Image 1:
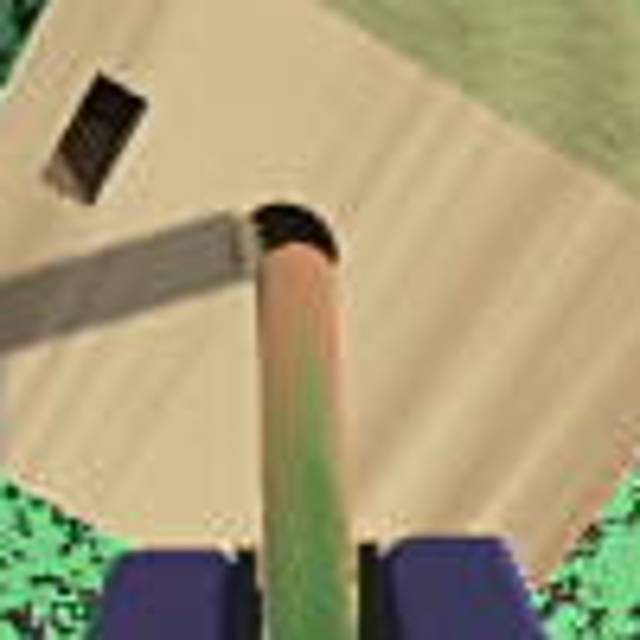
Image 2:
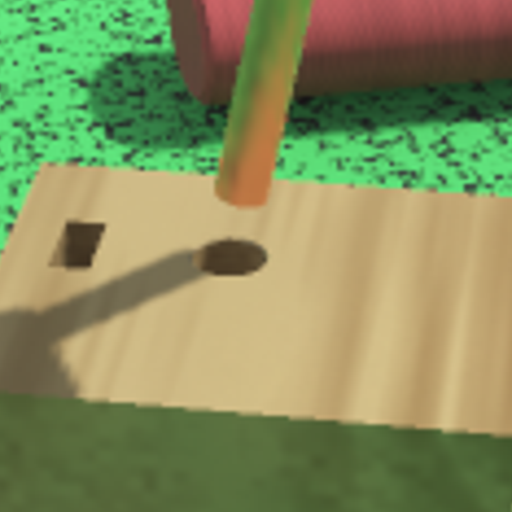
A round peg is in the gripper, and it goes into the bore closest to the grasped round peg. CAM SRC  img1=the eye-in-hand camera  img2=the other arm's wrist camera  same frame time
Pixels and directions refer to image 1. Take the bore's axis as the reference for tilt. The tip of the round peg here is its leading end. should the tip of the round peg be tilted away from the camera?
yes

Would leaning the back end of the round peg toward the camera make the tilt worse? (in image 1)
No

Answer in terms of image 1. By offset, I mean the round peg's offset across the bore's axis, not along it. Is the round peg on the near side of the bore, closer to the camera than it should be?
Yes

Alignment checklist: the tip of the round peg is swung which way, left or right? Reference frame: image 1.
left

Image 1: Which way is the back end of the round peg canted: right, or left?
It's canted right.

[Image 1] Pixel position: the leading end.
[295, 279]

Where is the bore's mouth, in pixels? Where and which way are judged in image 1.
[283, 252]

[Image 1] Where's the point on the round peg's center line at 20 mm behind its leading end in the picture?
[302, 446]

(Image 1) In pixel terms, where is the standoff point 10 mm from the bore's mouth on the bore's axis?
[266, 312]

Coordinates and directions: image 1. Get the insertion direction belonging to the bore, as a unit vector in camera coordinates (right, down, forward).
[0.13, -0.60, 0.79]

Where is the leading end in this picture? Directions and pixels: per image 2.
[240, 192]

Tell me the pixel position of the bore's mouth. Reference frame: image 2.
[229, 256]

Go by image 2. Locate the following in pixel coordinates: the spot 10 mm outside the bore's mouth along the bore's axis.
[229, 169]

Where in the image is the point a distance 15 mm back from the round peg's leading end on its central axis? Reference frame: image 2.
[269, 64]

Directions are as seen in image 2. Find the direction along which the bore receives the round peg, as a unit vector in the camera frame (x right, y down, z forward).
[0.00, 0.85, 0.53]

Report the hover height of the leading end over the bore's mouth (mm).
6.5

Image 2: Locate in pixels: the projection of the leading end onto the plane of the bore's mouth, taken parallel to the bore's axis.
[240, 249]

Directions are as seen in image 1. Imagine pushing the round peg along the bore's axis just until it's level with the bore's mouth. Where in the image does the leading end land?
[305, 240]

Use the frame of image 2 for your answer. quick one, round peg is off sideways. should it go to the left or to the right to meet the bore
to the left

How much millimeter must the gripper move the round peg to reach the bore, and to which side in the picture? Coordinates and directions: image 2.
1.1 mm to the left

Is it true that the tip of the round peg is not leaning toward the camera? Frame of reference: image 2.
Yes

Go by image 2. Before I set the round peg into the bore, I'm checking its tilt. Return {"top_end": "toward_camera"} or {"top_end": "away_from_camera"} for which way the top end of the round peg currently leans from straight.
{"top_end": "toward_camera"}

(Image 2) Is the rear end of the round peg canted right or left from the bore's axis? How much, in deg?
10° right

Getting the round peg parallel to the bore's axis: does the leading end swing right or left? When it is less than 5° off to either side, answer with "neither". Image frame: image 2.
Right
